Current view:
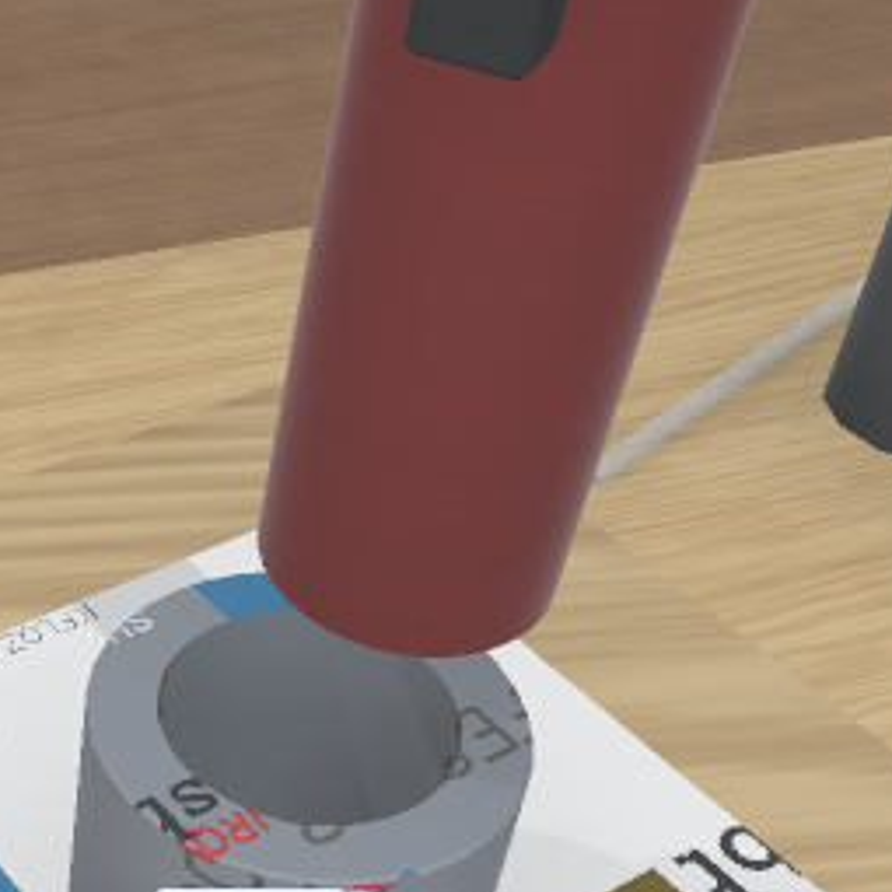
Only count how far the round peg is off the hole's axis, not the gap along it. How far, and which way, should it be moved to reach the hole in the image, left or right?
5.9 mm left
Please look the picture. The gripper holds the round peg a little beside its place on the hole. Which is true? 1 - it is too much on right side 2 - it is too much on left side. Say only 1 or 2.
1
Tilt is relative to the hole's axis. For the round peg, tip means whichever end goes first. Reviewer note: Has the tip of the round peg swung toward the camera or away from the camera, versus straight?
The tip has swung 3° away from the camera.
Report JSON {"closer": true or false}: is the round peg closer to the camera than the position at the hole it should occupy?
{"closer": false}
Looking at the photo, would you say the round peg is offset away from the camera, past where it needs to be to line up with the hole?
Yes
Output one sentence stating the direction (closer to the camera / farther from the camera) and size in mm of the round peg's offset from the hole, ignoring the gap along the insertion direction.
The round peg is 8.6 mm farther from the camera.
